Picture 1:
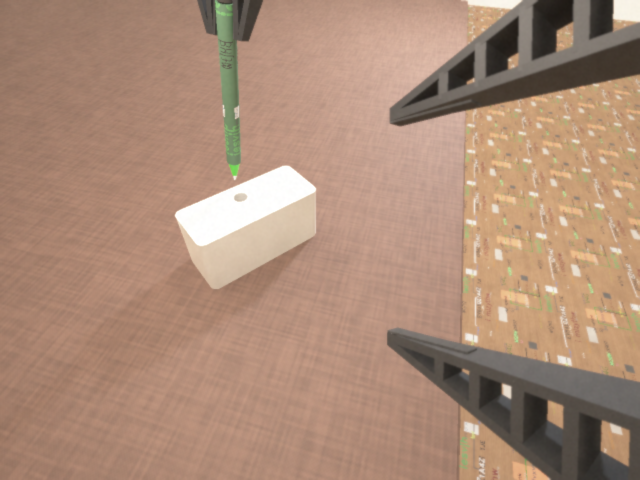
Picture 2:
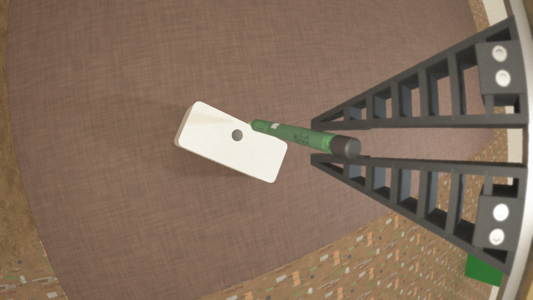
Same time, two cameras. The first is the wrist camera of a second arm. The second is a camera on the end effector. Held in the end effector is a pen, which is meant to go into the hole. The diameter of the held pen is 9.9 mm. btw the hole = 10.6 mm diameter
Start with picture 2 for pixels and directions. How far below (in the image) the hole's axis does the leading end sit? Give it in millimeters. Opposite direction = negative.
-9.0
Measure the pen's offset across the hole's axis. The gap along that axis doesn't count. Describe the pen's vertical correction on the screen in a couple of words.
Move it down
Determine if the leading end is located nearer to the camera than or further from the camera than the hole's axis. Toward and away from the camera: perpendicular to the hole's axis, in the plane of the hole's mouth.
further
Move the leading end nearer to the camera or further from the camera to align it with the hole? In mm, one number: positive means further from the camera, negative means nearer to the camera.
-9.7
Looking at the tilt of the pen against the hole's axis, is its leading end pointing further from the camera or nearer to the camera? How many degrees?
1 deg further
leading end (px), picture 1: (234, 179)
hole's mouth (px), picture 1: (240, 197)
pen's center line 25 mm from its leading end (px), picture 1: (233, 152)
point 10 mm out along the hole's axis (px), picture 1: (238, 186)
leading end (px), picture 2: (249, 123)
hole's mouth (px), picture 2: (237, 135)
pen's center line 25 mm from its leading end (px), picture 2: (260, 126)
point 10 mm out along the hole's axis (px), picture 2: (241, 135)
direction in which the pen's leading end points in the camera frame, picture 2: [-0.41, -0.17, 0.90]
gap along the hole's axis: 6.9 mm
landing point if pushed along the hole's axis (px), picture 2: (246, 123)
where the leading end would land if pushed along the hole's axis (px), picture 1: (236, 186)
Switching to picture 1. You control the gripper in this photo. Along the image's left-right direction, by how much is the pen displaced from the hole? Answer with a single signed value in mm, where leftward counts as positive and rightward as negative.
+1.5 mm
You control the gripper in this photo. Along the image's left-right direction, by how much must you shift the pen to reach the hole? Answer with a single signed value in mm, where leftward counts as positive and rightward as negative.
-1.5 mm
